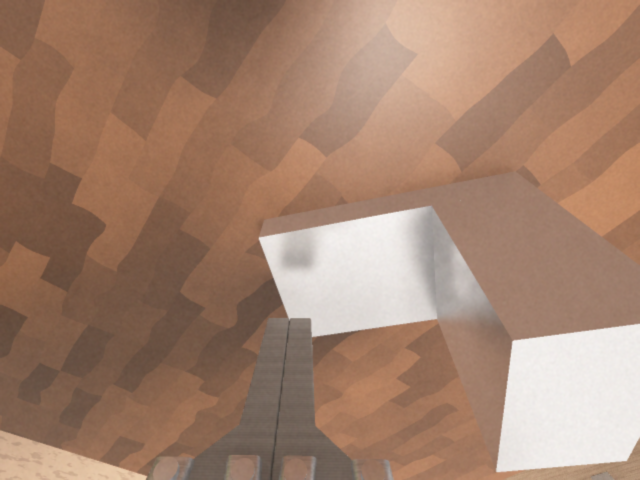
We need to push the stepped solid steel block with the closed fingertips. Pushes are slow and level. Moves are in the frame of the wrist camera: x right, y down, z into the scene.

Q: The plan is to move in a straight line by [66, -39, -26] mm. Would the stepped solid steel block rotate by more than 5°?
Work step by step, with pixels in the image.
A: The push goes from [290, 328] to [555, 193].
In the image, it goes mostly right.
The center of mass is at [459, 292]. Projected to the push's height, it's at [464, 303].
The push's line passes above the center of mass.
Pushing right, above the center of mass, turns it clockwise.
Answer: Yes.
